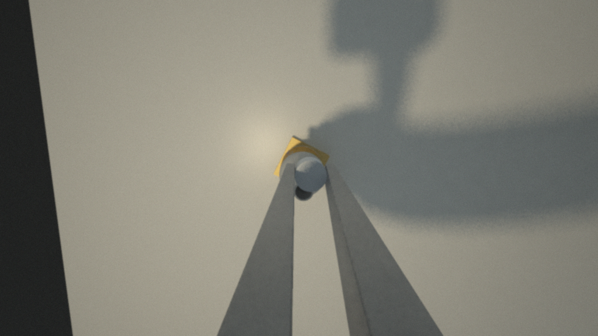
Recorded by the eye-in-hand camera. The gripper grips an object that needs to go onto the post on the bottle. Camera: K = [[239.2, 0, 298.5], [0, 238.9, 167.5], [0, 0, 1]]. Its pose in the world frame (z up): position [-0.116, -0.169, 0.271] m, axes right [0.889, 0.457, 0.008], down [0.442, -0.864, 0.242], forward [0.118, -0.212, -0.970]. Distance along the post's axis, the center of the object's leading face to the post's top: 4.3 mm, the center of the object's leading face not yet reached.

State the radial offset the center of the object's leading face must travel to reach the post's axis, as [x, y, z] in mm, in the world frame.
[4.4, -17.5, 0.0]

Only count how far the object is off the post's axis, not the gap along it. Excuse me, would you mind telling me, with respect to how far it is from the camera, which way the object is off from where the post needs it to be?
Too near the camera

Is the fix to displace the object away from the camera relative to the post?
Yes

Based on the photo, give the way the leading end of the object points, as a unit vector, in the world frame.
[0.02, -0.06, -1.00]

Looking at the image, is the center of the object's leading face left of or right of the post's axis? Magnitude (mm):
6.3 mm right

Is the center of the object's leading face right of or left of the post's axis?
Right
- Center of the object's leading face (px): (309, 171)
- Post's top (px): (303, 191)
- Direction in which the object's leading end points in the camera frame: [-0.02, -0.18, 0.98]
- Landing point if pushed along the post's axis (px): (308, 169)
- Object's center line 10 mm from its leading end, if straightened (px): (309, 174)
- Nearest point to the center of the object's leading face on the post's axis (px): (303, 193)
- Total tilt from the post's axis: 3.7 degrees
